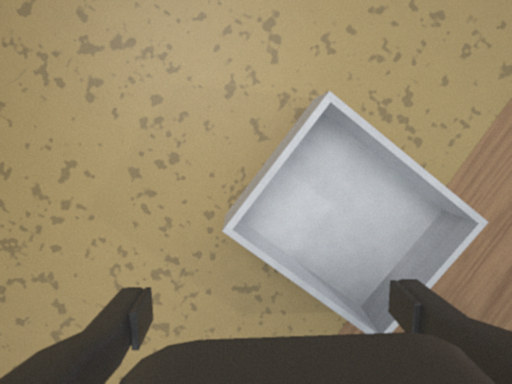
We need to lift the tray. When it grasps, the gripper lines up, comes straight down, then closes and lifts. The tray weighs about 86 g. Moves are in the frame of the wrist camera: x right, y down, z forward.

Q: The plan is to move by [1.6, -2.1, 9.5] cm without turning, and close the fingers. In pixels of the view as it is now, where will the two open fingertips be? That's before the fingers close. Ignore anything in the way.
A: [223, 221] and [356, 218]

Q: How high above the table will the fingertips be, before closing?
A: 1.5 cm

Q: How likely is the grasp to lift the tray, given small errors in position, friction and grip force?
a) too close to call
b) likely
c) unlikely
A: a
